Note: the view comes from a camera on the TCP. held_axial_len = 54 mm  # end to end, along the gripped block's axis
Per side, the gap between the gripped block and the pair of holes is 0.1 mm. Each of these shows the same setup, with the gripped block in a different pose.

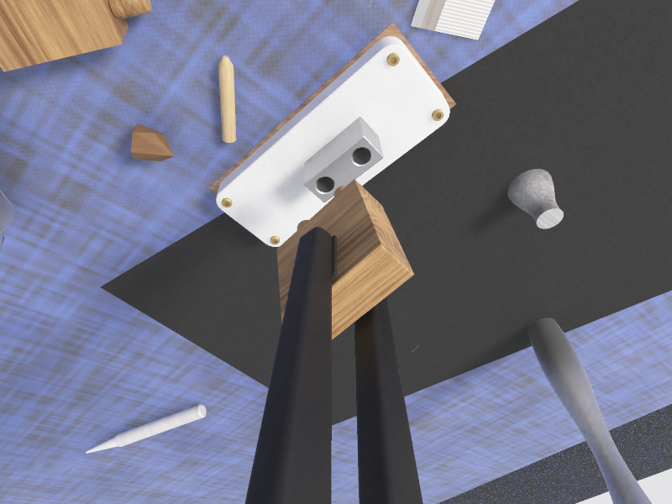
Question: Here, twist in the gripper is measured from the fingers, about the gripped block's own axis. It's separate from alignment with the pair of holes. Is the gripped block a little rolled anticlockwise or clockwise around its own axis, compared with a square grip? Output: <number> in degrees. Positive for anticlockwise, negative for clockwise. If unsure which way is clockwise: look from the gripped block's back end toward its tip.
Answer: 0

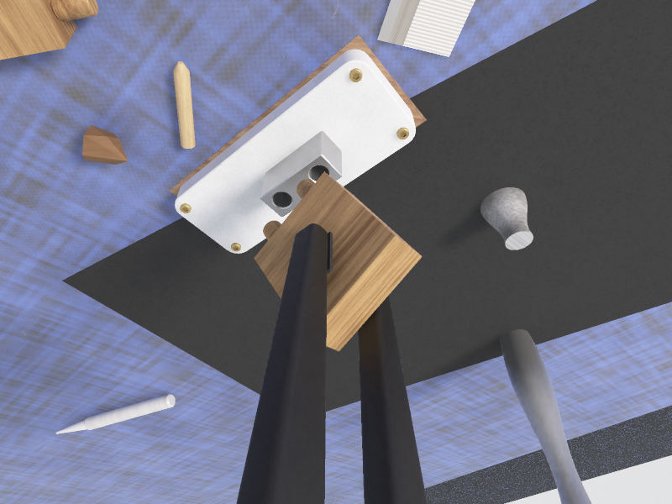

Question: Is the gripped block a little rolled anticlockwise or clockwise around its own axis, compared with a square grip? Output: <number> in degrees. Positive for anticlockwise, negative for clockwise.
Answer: 3

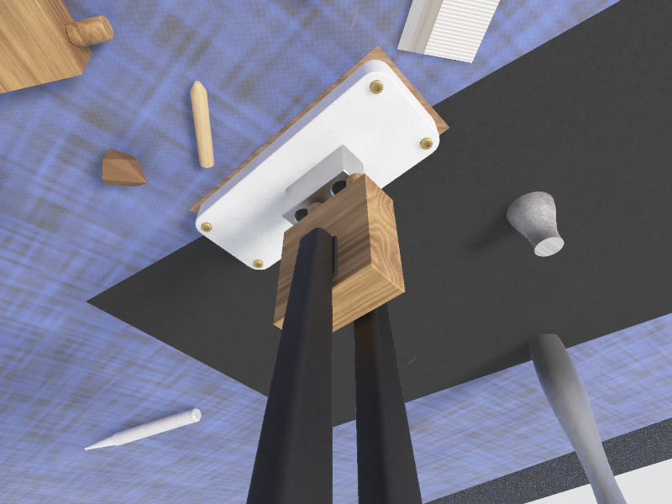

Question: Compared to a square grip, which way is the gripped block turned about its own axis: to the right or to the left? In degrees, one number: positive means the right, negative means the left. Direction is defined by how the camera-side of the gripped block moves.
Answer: 0

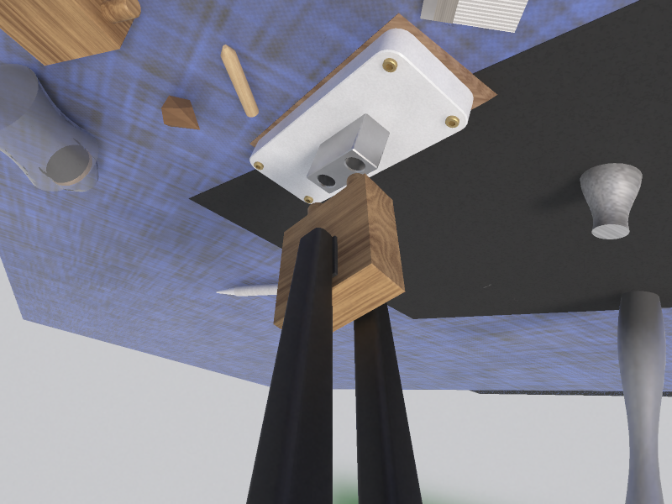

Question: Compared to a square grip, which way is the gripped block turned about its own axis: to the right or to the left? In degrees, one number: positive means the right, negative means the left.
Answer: 0

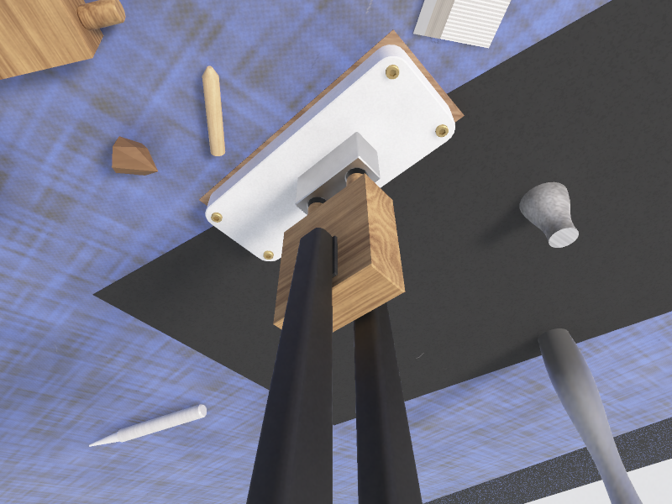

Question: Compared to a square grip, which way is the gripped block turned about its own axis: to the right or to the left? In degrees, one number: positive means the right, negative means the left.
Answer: 0
